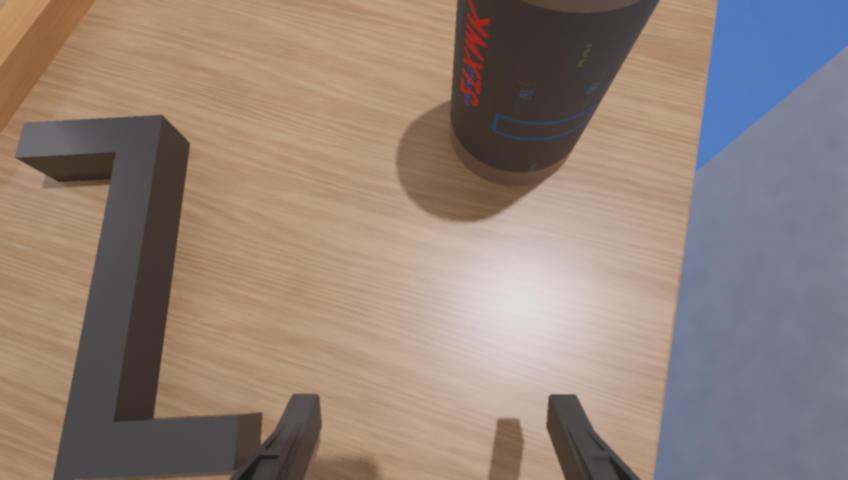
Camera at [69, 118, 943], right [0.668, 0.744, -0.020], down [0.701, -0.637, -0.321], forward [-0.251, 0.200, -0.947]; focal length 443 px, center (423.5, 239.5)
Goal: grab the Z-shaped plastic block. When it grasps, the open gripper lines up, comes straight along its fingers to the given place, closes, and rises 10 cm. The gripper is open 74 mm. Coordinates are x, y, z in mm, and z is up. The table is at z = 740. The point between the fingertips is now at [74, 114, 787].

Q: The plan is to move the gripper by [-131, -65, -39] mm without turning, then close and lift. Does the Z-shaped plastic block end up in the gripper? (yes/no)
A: yes

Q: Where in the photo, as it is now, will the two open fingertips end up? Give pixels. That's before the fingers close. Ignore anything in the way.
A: [54, 280] and [214, 279]
